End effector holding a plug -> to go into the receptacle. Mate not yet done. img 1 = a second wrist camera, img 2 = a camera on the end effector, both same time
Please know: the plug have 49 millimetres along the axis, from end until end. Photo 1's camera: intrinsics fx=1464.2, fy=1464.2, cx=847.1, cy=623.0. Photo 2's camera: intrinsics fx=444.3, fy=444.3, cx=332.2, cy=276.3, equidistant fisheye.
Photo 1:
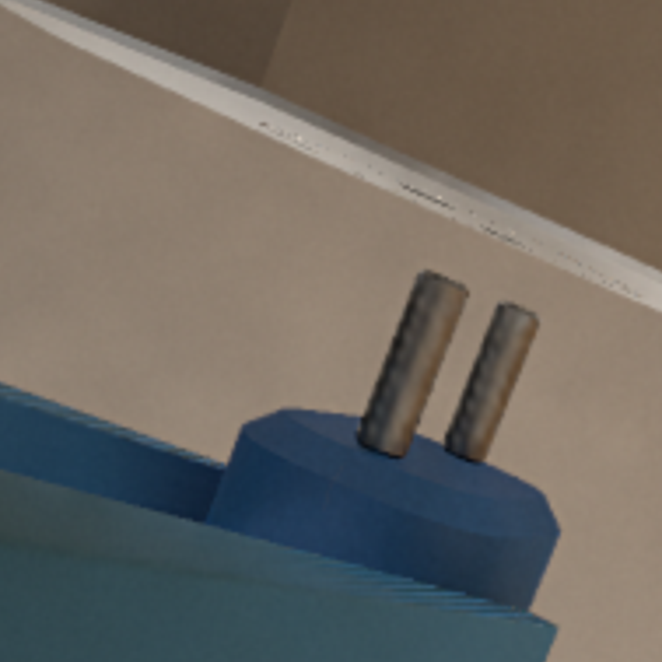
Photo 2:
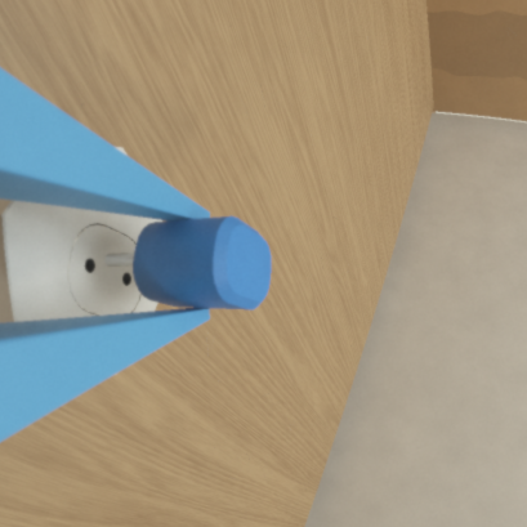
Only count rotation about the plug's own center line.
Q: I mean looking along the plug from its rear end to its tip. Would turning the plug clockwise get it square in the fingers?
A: No
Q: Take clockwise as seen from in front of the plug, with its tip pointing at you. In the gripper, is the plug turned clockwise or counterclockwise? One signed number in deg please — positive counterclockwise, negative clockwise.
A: 12
